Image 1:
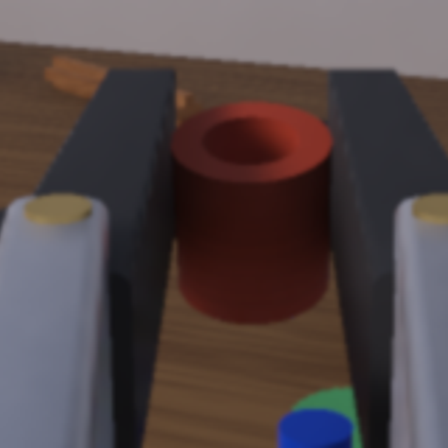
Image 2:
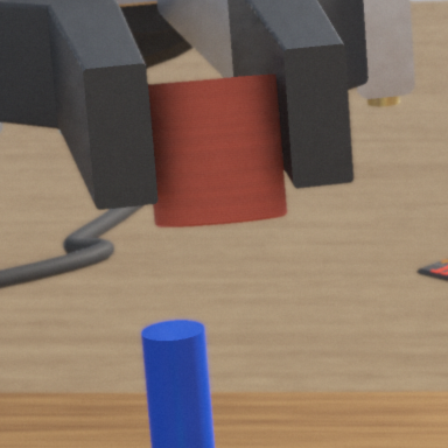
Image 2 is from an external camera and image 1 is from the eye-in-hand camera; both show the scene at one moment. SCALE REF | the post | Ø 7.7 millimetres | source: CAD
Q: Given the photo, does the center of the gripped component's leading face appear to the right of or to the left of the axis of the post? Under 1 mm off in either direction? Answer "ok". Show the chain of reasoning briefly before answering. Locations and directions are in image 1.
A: Leading end at (253, 280), post at (316, 426)
Gap along the axis ≈ 14.2 mm
Pushed straight on, it lands at (253, 404)
Its miss has a component of 62.5 px left
Scale that way ≈ 9.57 px/mm
Offset = 62.5 / 9.57 = 6.5 mm
Answer: left
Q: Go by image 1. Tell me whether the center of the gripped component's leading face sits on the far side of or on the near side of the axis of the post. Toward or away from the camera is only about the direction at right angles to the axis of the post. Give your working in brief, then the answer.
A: Image 1: leading end at (253, 280), post at (316, 426)
Image 2: leading end at (221, 220), post at (173, 330)
Let g be the gap along the axis, d the offset away from image 1's camera, and s the offset to the right in image 1
s ≈ -6.5 mm
In image 1 it looks 14.5 mm out along the axis: 0.88 g + 0.48 d + 0.01 s = 14.5
In image 2 it looks 12.2 mm out along the axis: 0.95 g - 0.32 d - 0.01 s = 12.2
Solving: g = 14.2 mm, d = 4.3 mm
Answer: far side
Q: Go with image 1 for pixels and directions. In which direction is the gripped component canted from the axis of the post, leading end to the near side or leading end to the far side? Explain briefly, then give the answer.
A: If it were straight, the gripped component would be seen about 67° from end-on
It's seen about 54° from end-on
Its upper end leans 67 - 54 = 13° to the near side, so its leading end points to the far side
Answer: far side
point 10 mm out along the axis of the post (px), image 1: (317, 337)
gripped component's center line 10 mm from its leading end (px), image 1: (252, 198)
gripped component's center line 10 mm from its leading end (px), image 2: (214, 136)
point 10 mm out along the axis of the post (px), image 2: (166, 250)
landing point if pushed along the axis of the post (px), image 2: (230, 335)
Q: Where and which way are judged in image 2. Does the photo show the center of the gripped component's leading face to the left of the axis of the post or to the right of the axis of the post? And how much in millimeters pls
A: 6.8 mm right
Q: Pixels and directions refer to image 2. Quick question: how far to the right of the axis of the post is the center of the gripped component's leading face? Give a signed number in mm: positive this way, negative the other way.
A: 6.8
